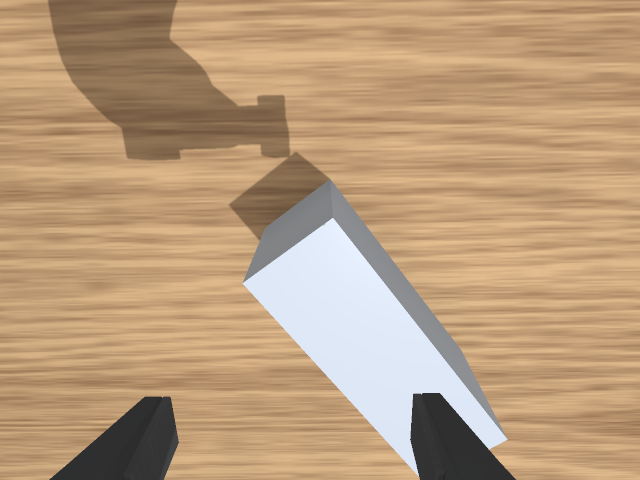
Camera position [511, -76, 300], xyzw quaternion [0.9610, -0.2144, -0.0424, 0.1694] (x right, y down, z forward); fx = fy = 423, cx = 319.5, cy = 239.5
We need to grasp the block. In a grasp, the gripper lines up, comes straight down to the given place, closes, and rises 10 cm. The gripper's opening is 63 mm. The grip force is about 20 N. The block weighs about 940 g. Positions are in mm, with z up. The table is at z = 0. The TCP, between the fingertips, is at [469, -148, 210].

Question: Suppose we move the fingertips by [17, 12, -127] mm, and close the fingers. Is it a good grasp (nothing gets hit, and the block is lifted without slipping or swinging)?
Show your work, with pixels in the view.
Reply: Open fingertips: [268, 216] and [386, 214]
Their height above the table: 83 mm
Way in: clear.
The fingers overlap it by 12 mm from their tips.
They meet a corner or a slope.
That's too steep for friction to hold.
Answer: No

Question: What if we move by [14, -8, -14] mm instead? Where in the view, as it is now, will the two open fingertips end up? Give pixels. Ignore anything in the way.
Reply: [247, 387] and [457, 384]

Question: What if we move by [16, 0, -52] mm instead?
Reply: [258, 302] and [425, 299]
